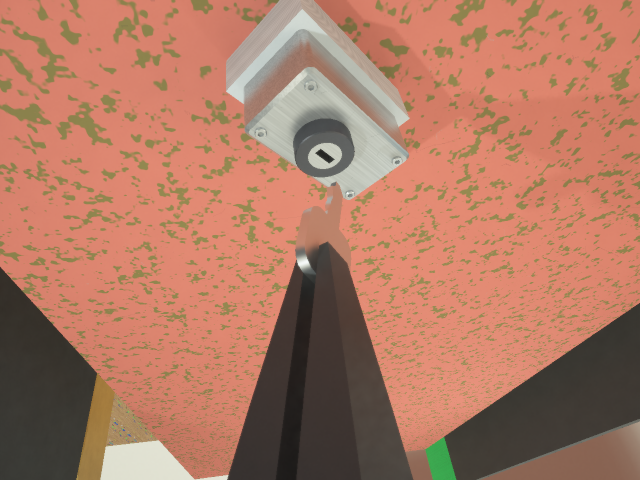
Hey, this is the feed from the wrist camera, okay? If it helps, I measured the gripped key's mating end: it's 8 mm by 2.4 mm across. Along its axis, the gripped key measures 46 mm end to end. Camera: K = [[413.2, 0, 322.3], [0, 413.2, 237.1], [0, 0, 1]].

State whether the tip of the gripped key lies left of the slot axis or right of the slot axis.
Right
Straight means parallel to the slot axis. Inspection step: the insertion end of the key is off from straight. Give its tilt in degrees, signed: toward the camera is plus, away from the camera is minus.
-8.1°
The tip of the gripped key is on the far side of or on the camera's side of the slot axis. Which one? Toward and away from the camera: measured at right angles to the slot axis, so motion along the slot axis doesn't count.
Camera's side
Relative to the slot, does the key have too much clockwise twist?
Yes.
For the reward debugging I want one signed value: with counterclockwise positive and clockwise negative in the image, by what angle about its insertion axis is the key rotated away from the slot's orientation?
-10.7°
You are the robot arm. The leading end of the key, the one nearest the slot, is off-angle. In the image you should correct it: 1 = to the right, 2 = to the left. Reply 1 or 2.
2
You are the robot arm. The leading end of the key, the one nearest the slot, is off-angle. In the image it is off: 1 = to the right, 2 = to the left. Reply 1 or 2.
1
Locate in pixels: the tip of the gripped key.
(335, 184)
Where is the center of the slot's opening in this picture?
(325, 156)
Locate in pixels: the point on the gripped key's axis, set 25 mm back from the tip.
(328, 233)
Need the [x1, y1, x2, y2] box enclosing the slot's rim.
[314, 148, 334, 163]
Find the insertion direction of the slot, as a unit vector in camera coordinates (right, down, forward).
[-0.13, -0.79, 0.60]
